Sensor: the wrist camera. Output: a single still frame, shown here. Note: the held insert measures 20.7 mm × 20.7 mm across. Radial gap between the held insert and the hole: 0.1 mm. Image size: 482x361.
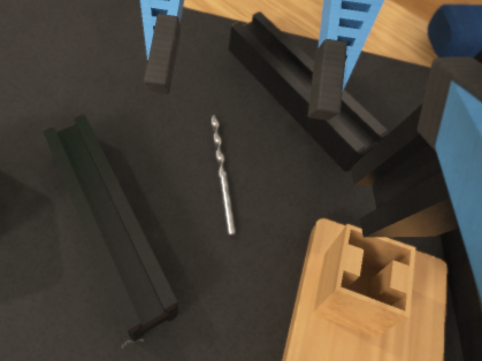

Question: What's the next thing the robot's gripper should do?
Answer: Swing the held insert's tail end 11 degrees up in the image, pivoting on its tip. Twist it 22 degrees clockwise, as seen from its tail end. Move the held insert 4.1 mm right and 10.2 mm down in the image. Then guide it straight in.
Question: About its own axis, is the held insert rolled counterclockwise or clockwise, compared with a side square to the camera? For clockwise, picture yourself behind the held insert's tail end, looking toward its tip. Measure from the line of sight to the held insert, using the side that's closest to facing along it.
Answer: Clockwise
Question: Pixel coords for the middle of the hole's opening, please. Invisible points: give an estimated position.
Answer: (376, 268)
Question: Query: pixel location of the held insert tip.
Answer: (389, 201)
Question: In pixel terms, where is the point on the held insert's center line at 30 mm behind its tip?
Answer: (436, 175)
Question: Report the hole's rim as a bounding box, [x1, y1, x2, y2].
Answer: [341, 230, 410, 309]
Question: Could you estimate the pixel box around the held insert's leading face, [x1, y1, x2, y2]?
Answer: [355, 171, 424, 233]
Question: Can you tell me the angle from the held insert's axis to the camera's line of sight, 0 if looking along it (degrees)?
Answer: 26 degrees
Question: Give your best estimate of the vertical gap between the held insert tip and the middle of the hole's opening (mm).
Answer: 31.9 mm
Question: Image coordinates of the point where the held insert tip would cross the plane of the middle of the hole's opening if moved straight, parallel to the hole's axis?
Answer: (358, 238)
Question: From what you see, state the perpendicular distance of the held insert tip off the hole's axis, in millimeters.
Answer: 11.0 mm
